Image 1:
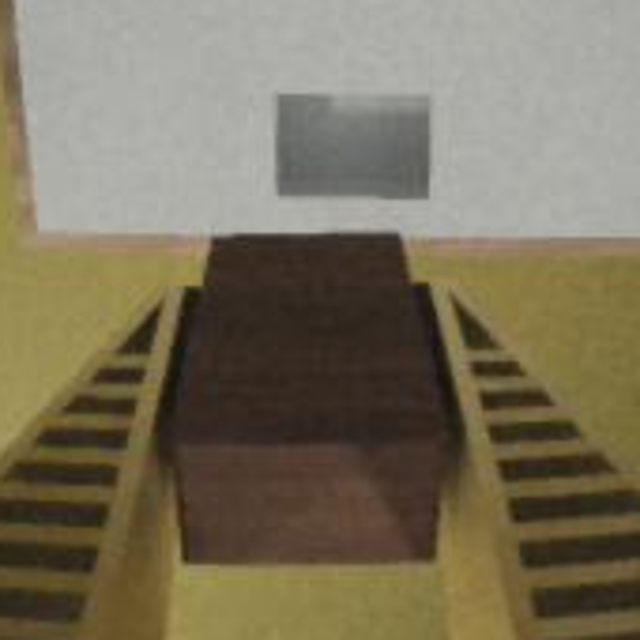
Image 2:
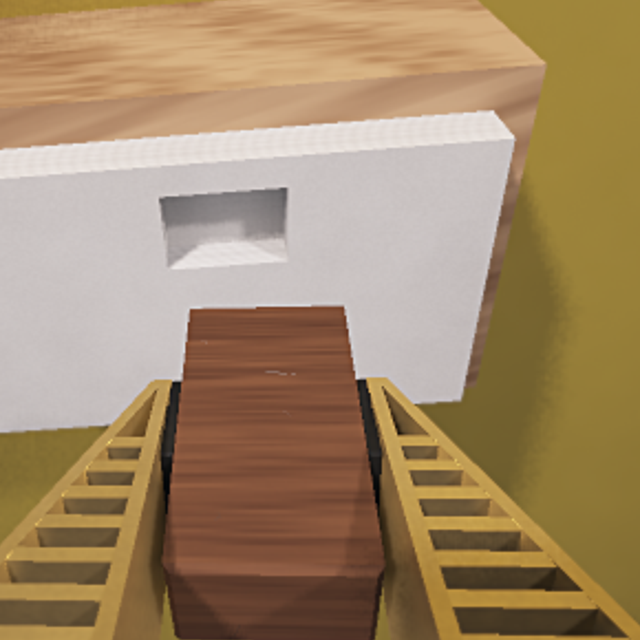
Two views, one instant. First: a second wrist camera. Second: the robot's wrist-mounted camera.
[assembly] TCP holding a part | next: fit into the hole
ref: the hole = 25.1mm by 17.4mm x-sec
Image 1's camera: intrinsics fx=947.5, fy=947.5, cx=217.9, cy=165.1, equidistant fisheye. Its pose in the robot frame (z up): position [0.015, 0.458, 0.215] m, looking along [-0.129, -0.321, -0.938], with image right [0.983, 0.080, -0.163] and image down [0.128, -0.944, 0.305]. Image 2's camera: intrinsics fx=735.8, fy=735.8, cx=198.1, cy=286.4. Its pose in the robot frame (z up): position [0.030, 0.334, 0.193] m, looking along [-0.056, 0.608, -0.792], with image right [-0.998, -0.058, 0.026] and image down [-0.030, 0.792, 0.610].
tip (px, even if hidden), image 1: (306, 285)
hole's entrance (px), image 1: (352, 146)
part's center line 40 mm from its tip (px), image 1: (308, 487)
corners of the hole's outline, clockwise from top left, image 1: (272, 94), (431, 93), (429, 198), (276, 197)
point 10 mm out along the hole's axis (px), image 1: (350, 166)
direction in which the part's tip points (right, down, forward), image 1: [0.08, -0.32, 0.94]
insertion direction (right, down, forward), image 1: [0.16, -0.31, 0.94]
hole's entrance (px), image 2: (225, 230)
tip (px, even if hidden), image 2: (267, 341)
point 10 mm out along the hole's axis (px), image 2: (228, 259)
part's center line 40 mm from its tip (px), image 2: (272, 585)
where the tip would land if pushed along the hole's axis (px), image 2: (246, 204)
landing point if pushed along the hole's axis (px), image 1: (325, 180)
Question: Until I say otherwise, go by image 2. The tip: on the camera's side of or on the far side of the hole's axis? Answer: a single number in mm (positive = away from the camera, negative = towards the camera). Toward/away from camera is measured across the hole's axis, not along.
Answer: -5
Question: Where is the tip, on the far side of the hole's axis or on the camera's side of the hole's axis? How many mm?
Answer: camera's side, 5 mm
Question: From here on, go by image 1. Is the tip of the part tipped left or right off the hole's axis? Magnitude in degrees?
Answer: left, 5°
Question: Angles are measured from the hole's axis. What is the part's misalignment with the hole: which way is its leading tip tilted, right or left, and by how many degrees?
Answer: Left, 5 degrees
